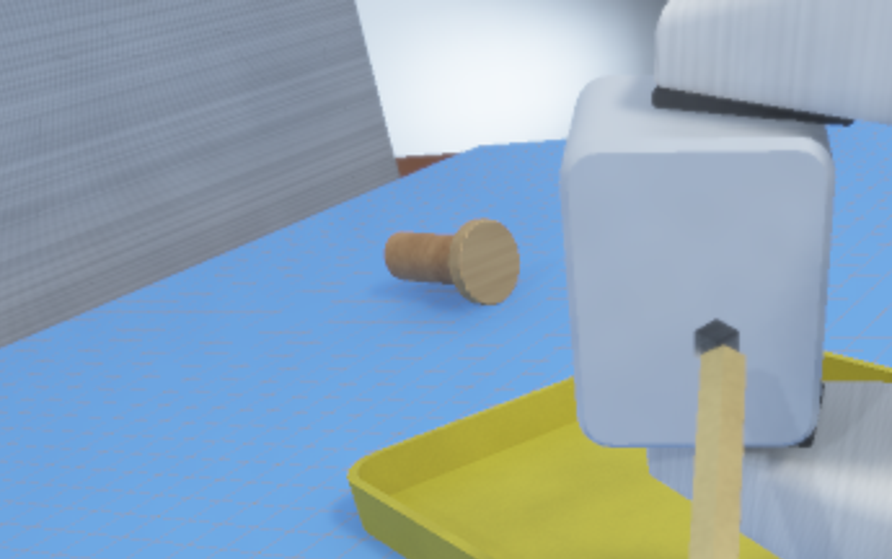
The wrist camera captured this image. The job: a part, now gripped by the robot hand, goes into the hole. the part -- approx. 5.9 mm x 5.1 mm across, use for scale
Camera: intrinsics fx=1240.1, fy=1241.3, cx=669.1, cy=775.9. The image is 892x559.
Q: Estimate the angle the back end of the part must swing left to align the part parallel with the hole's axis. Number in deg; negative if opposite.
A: -3.1
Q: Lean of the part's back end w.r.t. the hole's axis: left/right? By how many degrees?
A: left, 3.1°
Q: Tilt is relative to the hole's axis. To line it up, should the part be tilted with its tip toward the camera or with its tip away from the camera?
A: Tilt it 20.0° with its tip away from the camera.
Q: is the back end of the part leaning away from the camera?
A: yes
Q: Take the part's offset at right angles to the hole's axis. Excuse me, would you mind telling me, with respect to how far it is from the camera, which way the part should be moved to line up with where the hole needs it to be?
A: Farther from the camera
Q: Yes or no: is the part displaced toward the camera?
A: Yes
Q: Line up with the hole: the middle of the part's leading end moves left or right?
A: left
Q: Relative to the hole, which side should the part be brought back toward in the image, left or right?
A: Left
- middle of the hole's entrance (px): (716, 343)
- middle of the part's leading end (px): (723, 362)
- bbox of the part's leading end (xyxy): [701, 344, 746, 379]
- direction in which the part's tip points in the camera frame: [0.06, -0.90, 0.43]
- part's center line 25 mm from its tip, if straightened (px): (726, 478)
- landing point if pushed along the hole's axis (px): (722, 335)
